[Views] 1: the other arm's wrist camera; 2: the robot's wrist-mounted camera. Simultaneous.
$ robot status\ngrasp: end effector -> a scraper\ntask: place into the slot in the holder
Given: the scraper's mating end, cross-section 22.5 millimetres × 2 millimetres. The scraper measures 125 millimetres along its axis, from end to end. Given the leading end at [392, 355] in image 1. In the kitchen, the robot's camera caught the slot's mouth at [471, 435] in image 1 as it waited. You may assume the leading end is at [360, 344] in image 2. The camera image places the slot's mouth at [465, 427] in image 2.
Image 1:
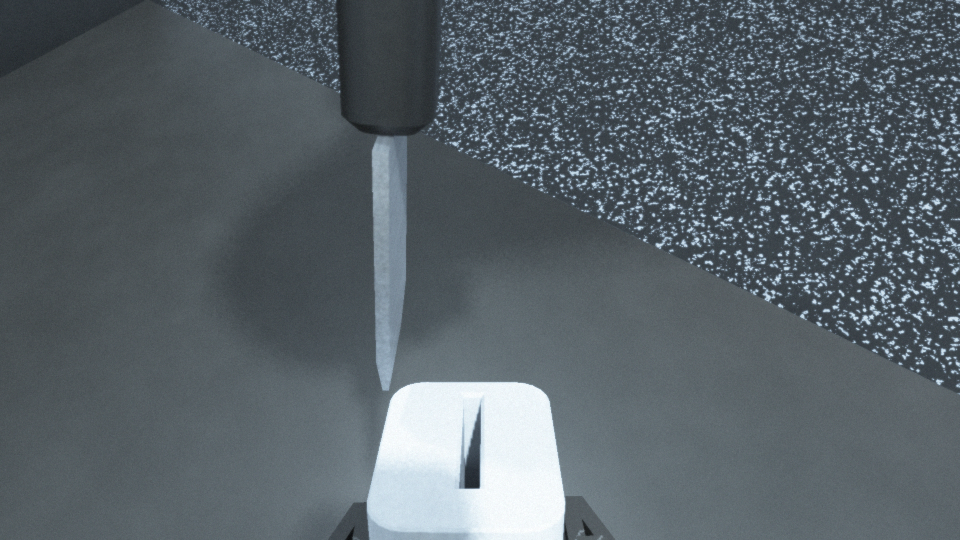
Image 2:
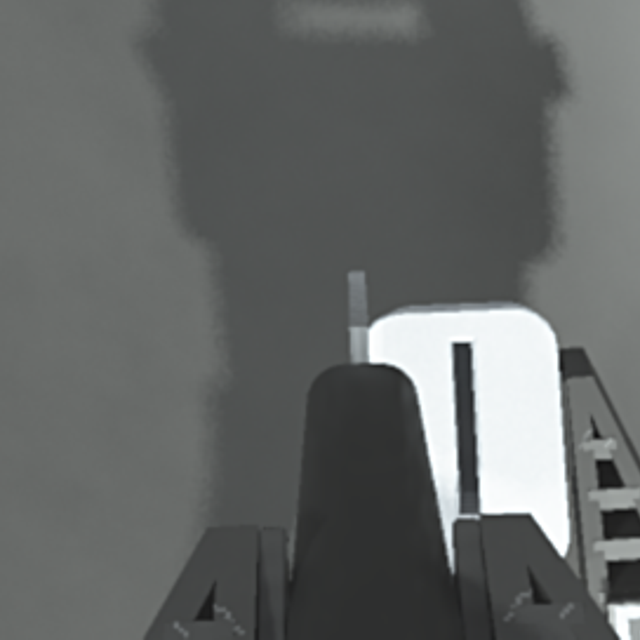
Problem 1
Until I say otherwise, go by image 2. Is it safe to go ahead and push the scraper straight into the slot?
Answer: No. Swing the scraper's rear end 5° left and 10° up in the image, pivoting on its leading end. Shift the scraper 14.1 mm right and 11.6 mm down in the image. Then push it straight in.
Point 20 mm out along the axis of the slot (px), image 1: [470, 321]
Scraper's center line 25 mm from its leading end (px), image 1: [391, 227]
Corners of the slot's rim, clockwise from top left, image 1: [463, 394], [481, 394], [480, 486], [458, 485]
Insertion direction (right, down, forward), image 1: [0.01, 0.92, 0.38]
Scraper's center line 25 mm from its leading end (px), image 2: [362, 390]
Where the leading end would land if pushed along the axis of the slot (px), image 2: [363, 342]
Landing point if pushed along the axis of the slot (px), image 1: [394, 392]
